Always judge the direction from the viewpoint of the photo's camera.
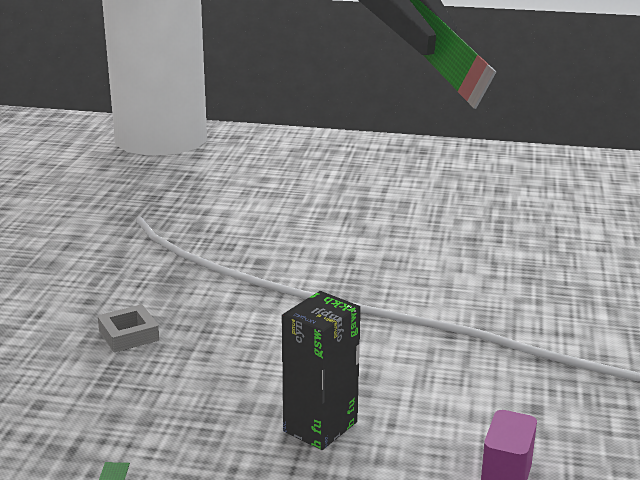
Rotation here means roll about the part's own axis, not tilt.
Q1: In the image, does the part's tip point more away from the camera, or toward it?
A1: toward
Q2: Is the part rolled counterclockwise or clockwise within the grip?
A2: clockwise
